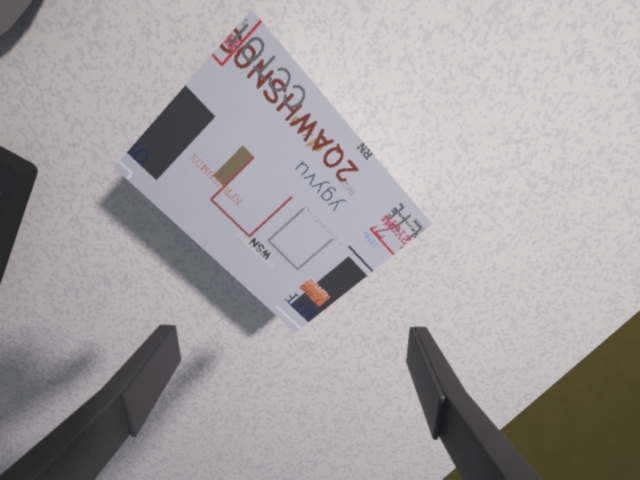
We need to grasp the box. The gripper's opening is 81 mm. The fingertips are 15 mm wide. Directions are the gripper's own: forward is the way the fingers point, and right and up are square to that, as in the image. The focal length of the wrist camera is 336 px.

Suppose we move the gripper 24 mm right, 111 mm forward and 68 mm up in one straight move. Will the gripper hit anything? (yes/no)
yes

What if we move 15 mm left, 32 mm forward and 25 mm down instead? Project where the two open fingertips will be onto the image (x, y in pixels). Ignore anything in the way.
[182, 344] and [354, 345]

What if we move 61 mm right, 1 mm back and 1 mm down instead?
[350, 347] and [581, 348]

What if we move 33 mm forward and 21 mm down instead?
[213, 336] and [386, 337]

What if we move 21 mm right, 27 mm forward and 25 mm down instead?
[257, 353] and [435, 354]

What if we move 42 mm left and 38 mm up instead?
[30, 240] and [284, 242]

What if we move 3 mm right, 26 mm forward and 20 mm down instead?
[215, 345] and [397, 346]

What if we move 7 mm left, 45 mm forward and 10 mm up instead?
[199, 266] and [370, 267]

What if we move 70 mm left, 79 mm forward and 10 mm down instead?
[116, 273] and [253, 274]
